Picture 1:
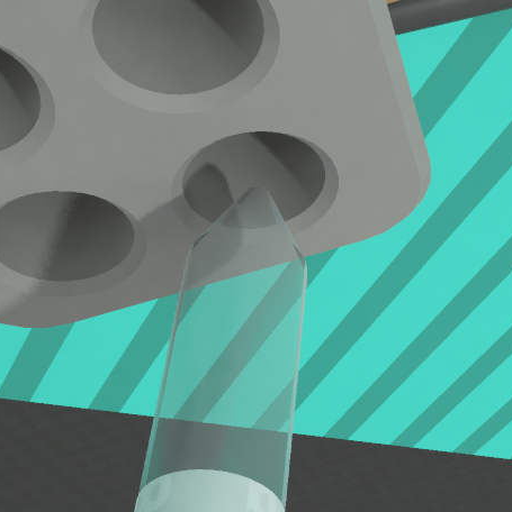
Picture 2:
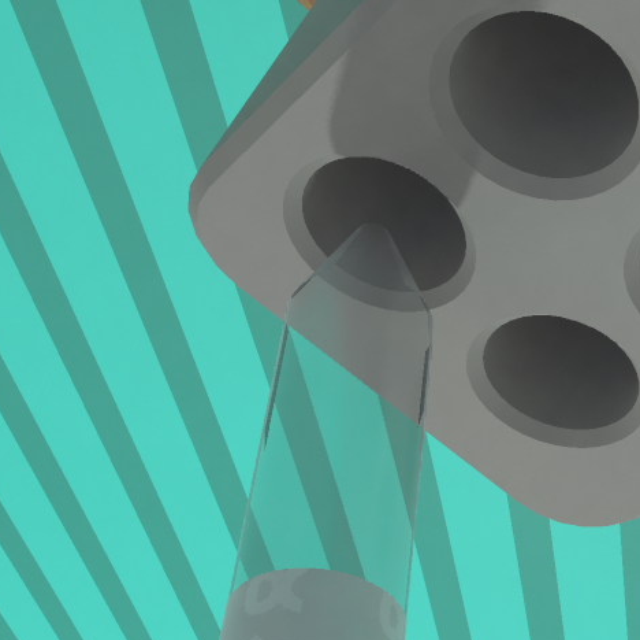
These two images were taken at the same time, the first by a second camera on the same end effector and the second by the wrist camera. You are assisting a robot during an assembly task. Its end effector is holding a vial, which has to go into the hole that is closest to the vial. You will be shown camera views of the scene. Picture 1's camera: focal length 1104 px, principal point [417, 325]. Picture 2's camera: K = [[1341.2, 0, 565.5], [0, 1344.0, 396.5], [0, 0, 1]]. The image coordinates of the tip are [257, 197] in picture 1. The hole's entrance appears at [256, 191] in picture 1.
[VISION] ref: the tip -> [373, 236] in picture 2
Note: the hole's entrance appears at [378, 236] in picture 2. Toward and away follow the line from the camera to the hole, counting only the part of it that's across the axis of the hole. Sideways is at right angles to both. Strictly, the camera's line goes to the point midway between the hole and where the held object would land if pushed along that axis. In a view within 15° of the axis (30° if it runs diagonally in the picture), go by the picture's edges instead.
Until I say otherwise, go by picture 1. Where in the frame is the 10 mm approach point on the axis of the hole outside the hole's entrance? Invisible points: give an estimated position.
[265, 252]

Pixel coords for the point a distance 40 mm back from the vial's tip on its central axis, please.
[219, 456]

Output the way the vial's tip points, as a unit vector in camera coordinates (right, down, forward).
[0.00, -0.74, 0.67]

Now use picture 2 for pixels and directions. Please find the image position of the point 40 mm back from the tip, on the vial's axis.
[326, 552]

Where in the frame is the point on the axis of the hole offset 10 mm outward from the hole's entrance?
[345, 301]

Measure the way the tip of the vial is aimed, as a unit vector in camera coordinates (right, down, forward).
[0.00, -0.74, 0.67]

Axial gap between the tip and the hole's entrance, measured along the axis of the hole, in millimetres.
0.6 mm

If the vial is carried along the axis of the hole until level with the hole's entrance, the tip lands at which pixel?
[374, 232]

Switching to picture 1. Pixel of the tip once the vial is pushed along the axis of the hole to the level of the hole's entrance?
[257, 194]

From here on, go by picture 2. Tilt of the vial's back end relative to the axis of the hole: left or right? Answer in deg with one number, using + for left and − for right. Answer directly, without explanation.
-13

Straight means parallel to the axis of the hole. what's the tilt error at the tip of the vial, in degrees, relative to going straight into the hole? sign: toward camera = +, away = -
-6°

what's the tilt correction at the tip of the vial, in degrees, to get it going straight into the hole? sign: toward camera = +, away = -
+6°

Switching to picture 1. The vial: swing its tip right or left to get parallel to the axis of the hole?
Left
